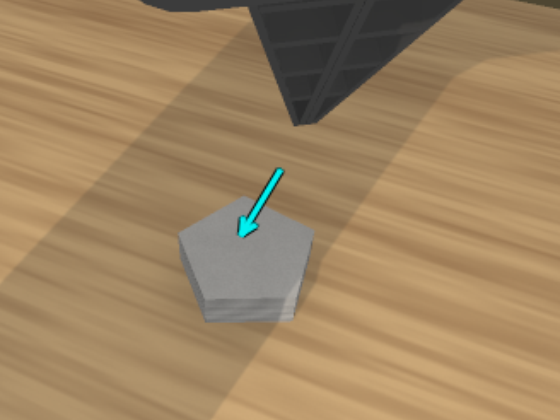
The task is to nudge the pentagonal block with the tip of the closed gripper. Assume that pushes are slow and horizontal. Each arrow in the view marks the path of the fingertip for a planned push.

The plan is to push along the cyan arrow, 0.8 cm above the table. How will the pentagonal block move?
It slides, and turns counterclockwise by about 20° (seen from above).
